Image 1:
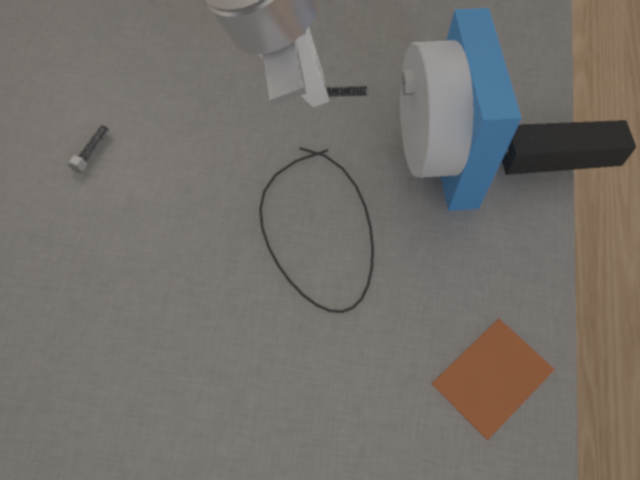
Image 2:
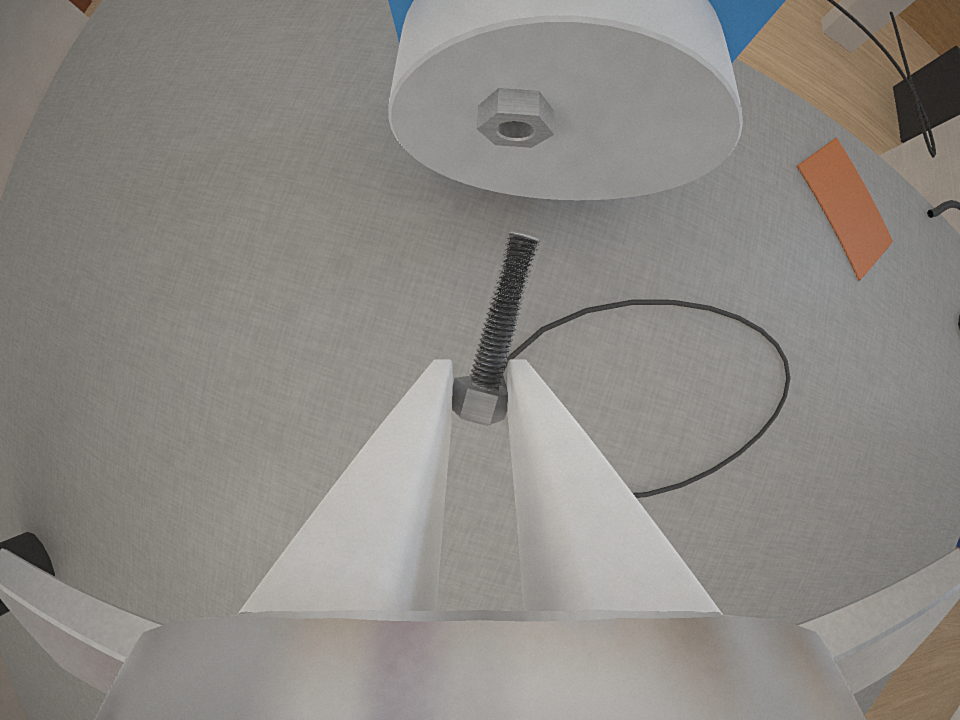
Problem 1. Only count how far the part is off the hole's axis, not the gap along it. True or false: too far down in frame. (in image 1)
True
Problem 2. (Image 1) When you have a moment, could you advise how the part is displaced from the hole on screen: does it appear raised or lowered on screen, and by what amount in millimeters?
Lowered, 4.2 mm
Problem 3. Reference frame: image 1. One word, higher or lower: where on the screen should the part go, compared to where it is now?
higher
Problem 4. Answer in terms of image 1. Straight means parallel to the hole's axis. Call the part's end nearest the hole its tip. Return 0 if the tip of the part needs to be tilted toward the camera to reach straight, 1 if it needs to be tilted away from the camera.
1
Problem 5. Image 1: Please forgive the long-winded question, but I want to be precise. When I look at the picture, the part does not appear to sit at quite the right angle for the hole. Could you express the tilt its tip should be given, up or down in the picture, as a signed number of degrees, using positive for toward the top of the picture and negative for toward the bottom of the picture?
+2°
